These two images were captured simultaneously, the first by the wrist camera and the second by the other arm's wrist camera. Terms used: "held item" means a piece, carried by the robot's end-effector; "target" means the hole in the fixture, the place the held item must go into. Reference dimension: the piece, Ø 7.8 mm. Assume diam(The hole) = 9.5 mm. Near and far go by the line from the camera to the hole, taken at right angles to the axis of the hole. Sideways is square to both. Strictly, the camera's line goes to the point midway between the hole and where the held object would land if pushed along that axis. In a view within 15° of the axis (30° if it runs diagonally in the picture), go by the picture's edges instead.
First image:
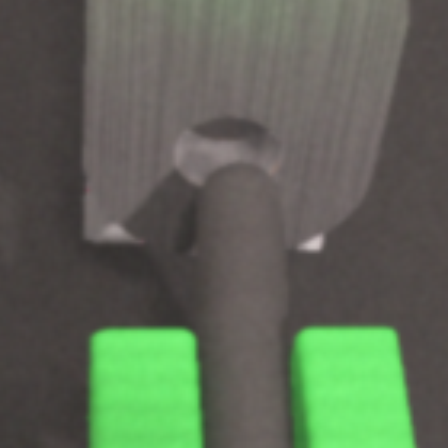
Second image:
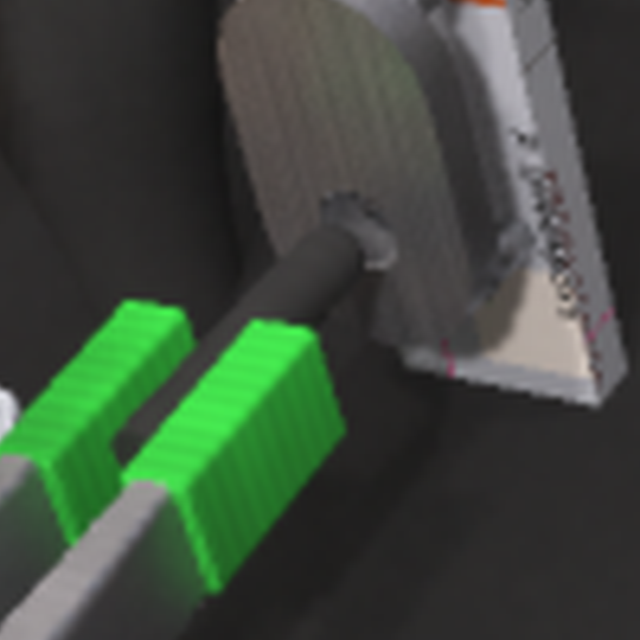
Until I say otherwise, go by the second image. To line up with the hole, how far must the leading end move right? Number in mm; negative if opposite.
0.0

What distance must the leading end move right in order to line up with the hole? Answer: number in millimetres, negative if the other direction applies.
0.0

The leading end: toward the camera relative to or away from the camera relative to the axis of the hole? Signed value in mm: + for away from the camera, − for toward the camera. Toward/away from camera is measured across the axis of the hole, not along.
-1.1

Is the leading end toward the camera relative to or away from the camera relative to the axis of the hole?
toward
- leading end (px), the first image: (238, 173)
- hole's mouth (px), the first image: (228, 155)
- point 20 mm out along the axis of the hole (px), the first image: (232, 331)
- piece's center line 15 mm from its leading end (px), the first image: (242, 306)
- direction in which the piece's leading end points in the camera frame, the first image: [0.05, -0.73, 0.68]
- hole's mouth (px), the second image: (358, 229)
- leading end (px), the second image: (348, 240)
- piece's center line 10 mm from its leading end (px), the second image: (296, 294)
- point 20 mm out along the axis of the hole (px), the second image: (254, 339)
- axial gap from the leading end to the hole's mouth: 2.8 mm
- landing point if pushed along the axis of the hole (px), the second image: (362, 225)
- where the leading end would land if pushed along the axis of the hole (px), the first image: (237, 150)
